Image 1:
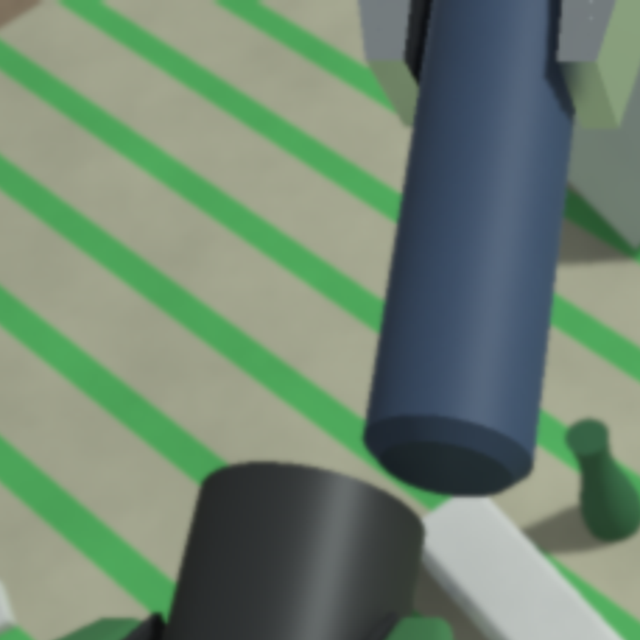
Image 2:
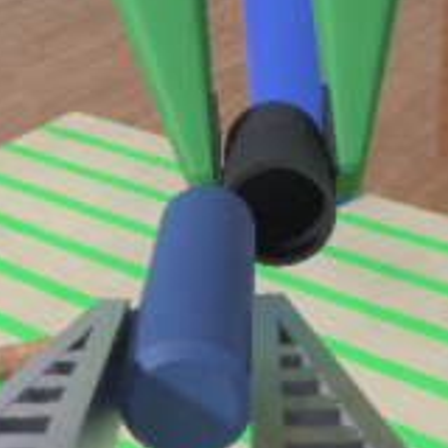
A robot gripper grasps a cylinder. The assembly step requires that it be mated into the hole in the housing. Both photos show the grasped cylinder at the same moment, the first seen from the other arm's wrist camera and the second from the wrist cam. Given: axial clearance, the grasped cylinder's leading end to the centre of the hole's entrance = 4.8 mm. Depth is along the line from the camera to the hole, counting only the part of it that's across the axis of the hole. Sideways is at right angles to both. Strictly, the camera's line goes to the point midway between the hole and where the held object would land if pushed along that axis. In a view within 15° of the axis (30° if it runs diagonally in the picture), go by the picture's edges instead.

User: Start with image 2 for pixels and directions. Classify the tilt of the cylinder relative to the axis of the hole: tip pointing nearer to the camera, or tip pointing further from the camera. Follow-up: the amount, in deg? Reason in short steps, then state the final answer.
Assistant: Tip at x=207, y=226
50 mm back along its center line: x=190, y=363
If it were straight, that would be at x=193, y=388
The difference has a component of 24.3 px nearer to the camera
At about 6.84 px/mm, that's 24.3 / 6.84 = 3.6 mm
Its back end leans asin(3.6 / 50) = 4° that way, so its tip points further from the camera
=> further, 4 degrees
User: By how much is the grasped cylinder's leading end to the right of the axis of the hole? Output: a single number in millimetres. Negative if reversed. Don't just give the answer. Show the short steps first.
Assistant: Tip at x=207, y=226, hole at x=278, y=214
Gap along the axis ≈ 4.8 mm
Pushed straight in, it lands at x=208, y=215
Its miss has a component of 70.1 px to the left
Scale that way ≈ 5.74 px/mm
Offset = 70.1 / 5.74 = 12.2 mm
=> -12.2
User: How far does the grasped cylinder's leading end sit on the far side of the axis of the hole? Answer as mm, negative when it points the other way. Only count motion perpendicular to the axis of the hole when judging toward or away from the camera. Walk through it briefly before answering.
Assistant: Image 2: tip at x=207, y=226, hole at x=278, y=214
Image 1: tip at x=447, y=471, hole at x=316, y=515
Let g be the gap along the axis, d the offset away from image 2's camera, and s the offset to the right in image 2
s ≈ -12.2 mm
In image 2 it looks 1.1 mm out along the axis: 0.4 g + 0.91 d + 0.08 s = 1.1
In image 1 it looks 6.9 mm out along the axis: 0.91 g - 0.36 d - 0.21 s = 6.9
Solving: g = 4.8 mm, d = 0.2 mm
=> 0.2
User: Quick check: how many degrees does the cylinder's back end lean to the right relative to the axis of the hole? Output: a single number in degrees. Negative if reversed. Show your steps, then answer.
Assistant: Tip at x=207, y=226
50 mm back along its center line: x=190, y=363
If it were straight, that would be at x=193, y=388
The difference has a component of 2.4 px to the left
At about 7.99 px/mm, that's 2.4 / 7.99 = 0.3 mm
Its back end leans asin(0.3 / 50) = 0° that way
=> 0
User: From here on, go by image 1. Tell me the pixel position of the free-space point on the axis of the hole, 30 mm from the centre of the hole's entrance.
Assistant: x=369, y=260
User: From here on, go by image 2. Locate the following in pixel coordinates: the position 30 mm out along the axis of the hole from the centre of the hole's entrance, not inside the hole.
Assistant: x=284, y=295
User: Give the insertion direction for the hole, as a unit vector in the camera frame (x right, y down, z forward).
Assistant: [0.02, -0.40, 0.91]
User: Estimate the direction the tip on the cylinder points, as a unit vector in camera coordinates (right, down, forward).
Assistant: [0.03, -0.34, 0.94]
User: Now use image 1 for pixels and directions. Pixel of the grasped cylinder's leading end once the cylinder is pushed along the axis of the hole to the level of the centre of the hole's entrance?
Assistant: x=439, y=515
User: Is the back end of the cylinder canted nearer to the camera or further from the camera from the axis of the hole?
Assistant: nearer
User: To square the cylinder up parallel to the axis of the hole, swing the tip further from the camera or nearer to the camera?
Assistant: nearer
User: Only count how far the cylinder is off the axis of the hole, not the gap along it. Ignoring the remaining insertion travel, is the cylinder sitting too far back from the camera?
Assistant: No.
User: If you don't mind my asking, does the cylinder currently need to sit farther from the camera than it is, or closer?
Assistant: farther
